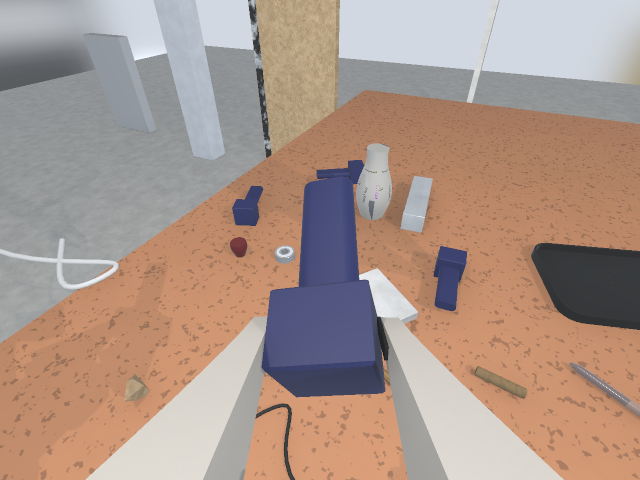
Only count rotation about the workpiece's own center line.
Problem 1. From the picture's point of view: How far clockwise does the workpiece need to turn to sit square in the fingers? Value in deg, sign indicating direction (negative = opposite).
13
